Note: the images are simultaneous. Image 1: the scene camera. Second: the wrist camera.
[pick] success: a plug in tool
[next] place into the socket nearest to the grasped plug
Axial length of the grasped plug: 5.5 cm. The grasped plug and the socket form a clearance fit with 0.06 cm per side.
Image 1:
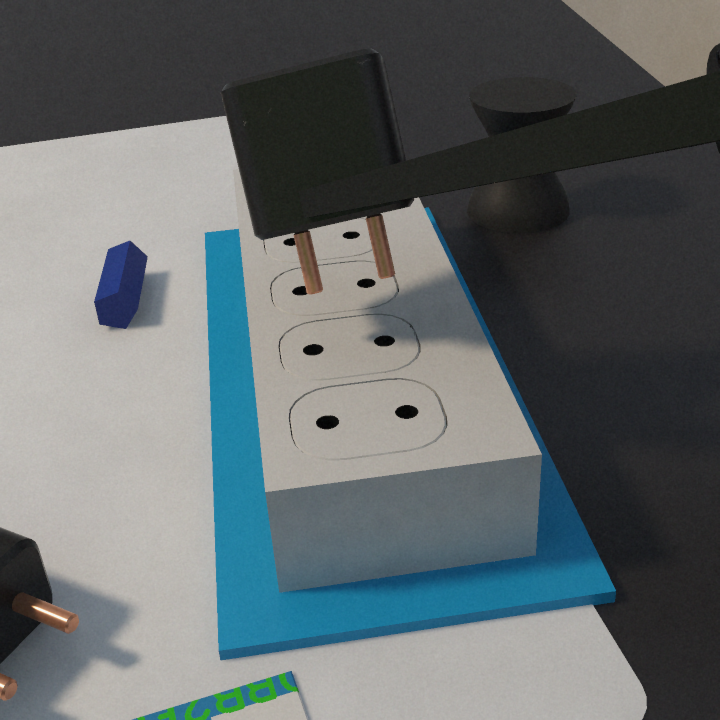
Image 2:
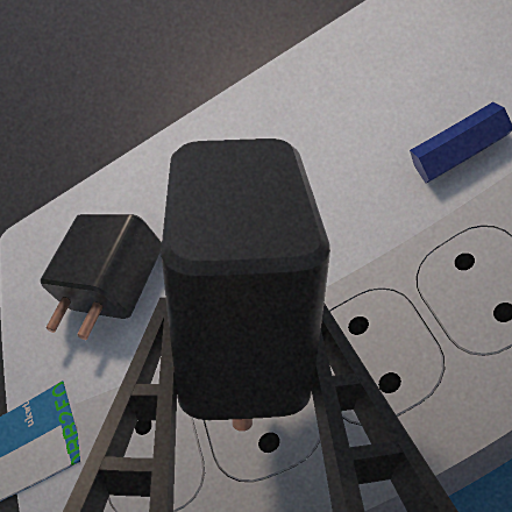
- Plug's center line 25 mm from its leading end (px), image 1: (329, 188)
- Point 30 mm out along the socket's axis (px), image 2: (205, 364)
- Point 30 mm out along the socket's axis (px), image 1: (341, 243)
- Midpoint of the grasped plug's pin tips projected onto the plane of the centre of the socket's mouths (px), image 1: (355, 340)
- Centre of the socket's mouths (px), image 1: (348, 345)
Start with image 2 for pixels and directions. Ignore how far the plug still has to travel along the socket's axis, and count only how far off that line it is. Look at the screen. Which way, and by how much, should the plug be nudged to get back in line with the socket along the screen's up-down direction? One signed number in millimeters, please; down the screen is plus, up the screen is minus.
-1.4 mm
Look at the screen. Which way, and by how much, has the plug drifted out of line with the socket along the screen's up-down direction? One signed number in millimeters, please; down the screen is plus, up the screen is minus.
+1.4 mm
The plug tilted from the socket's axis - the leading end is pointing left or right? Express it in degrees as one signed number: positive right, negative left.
-23
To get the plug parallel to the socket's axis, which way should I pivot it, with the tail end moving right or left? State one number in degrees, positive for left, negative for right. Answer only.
23
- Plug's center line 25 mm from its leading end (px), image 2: (240, 315)
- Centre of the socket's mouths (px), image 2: (258, 411)
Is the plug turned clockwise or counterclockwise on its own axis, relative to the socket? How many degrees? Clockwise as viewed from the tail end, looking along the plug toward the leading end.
Clockwise, 11 degrees
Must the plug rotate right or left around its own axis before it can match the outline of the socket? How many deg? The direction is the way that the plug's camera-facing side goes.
Right, 11 degrees
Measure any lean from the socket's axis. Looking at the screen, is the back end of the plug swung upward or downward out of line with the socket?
upward
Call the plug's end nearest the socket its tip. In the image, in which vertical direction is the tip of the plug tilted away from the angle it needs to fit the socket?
Down
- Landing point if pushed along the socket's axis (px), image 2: (266, 414)
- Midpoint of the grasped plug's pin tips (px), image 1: (351, 285)
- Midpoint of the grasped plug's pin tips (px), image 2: (239, 390)
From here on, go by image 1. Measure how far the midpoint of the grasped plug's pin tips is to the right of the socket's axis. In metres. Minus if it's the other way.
0.0017
